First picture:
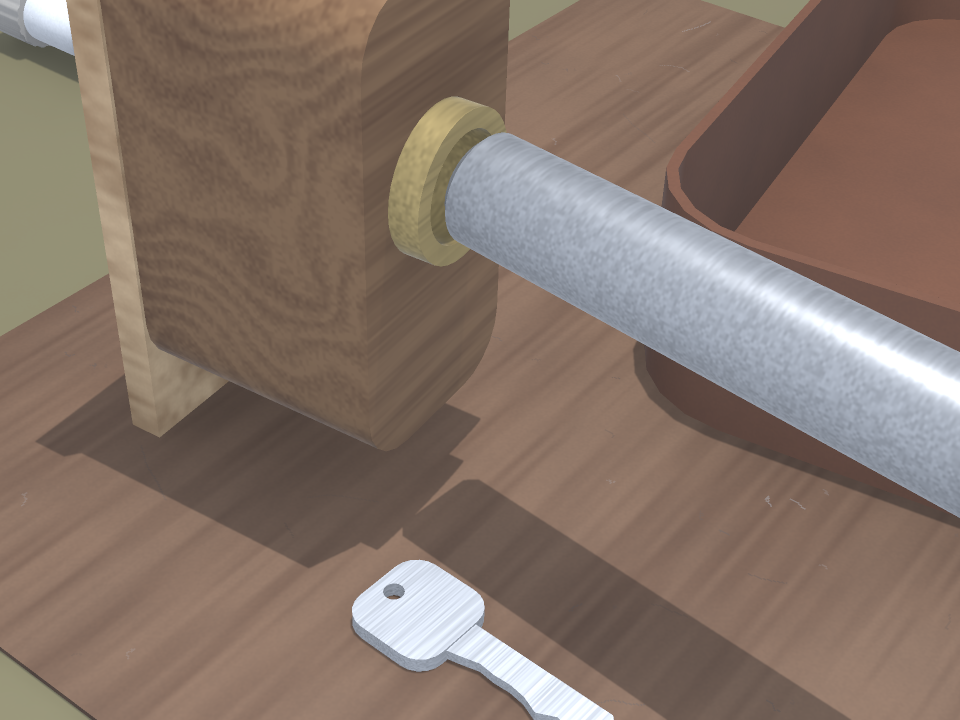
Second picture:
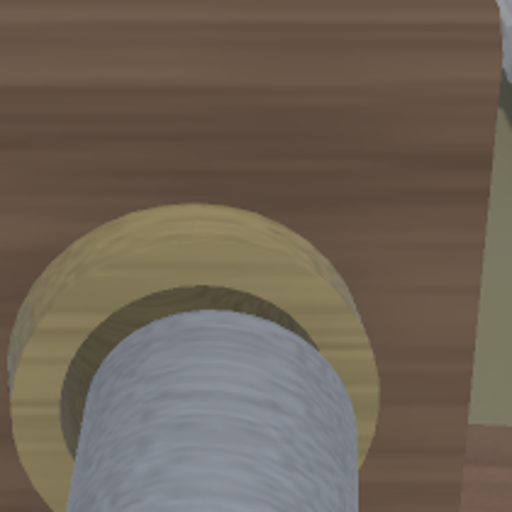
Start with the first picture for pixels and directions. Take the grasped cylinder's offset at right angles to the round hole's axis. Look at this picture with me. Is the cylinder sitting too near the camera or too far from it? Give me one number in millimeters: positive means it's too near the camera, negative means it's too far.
-1 mm

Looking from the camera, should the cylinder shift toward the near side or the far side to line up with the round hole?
Near side

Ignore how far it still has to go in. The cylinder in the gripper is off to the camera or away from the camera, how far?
Away from the camera, 1 mm.

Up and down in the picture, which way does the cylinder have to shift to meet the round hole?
Down

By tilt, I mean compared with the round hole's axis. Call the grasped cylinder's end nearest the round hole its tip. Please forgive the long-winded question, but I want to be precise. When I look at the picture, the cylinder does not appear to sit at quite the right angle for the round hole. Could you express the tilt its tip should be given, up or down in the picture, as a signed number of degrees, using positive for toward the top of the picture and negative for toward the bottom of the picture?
-6°

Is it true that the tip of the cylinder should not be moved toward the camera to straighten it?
No
